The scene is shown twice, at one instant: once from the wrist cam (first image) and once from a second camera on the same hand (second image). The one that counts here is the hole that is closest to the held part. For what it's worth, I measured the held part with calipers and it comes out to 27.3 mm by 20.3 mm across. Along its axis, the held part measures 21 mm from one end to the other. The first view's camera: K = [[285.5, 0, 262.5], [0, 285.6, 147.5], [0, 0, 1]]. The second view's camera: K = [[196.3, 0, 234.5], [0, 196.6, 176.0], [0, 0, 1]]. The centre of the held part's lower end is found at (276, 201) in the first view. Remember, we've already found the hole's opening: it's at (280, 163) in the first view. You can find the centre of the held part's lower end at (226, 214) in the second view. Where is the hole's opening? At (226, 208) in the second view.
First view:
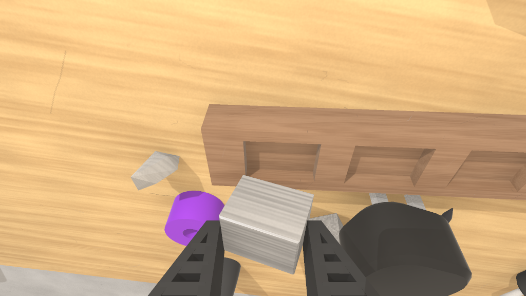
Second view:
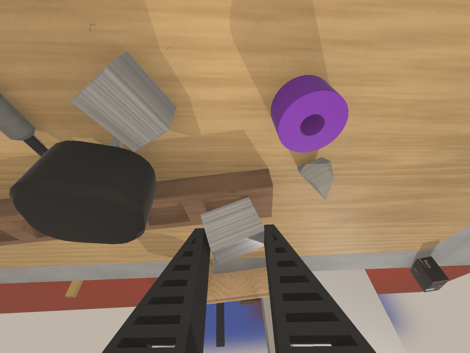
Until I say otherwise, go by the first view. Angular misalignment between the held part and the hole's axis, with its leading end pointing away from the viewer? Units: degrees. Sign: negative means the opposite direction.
+5
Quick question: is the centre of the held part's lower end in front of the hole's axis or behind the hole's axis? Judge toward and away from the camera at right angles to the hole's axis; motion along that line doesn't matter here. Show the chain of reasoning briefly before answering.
The first view: leading end at (276, 201), hole at (280, 163)
The second view: leading end at (226, 214), hole at (226, 208)
Let g be the gap along the axis, d the offset away from the first view's camera, and s the offset to the right in the first view
s ≈ -1.2 mm
In the first view it looks 15.0 mm out along the axis: 0.73 g + 0.69 d = 15.0
In the second view it looks 3.6 mm out along the axis: 0.81 g - 0.58 d + 0.08 s = 3.6
Solving: g = 11.5 mm, d = 9.6 mm
So: Behind
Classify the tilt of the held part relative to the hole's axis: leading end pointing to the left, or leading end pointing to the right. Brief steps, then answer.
Leading end at (276, 201)
20 mm back along its center line: (258, 244)
If it were straight, that would be at (275, 250)
The difference has a component of 16.9 px to the left
At about 2.95 px/mm, that's 16.9 / 2.95 = 5.7 mm
Its back end leans asin(5.7 / 20) = 17° that way, so its leading end points to the right
So: Right
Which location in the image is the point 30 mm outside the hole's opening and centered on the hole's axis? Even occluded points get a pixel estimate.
(279, 231)
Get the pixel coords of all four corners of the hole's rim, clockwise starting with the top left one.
(243, 141), (321, 144), (313, 182), (245, 179)
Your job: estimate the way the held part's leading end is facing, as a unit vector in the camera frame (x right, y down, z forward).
[0.35, -0.60, 0.72]
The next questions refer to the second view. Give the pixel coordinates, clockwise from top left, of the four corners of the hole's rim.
(201, 200), (248, 194), (249, 215), (208, 219)
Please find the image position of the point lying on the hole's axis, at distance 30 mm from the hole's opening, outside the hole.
(228, 253)
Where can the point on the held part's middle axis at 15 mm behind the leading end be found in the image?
(236, 237)
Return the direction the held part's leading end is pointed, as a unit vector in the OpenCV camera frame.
[-0.35, -0.69, 0.63]
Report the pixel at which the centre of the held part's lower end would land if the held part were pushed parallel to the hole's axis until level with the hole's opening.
(226, 198)
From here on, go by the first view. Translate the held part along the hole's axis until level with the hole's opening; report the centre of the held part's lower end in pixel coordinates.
(277, 178)
